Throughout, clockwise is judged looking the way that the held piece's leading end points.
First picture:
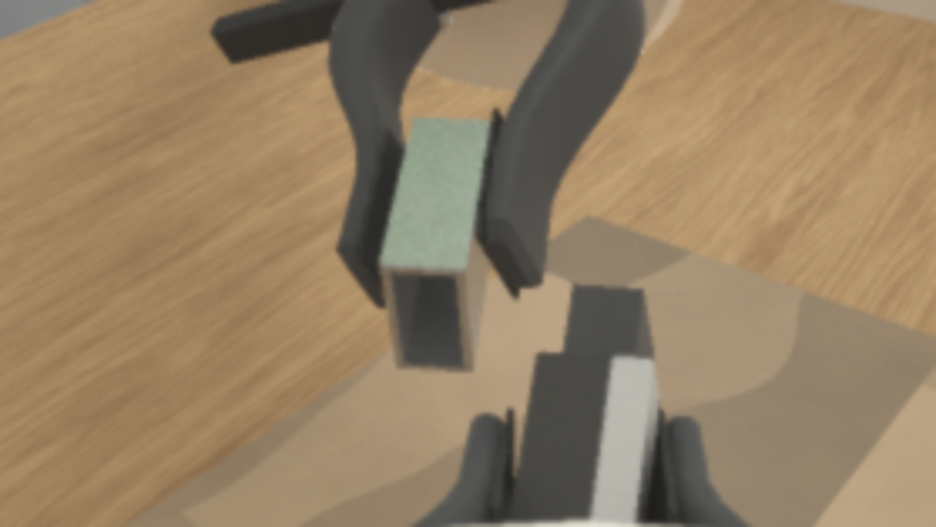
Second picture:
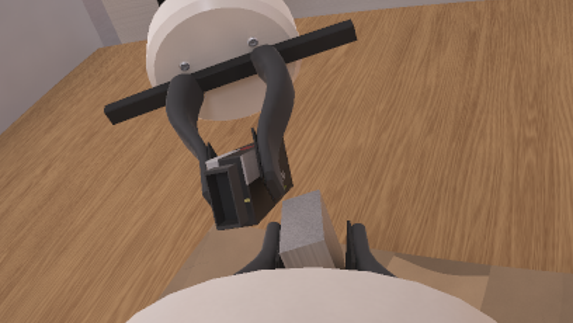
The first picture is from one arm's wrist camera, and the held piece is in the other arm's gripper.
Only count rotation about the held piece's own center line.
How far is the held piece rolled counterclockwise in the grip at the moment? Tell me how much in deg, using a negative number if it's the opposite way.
20
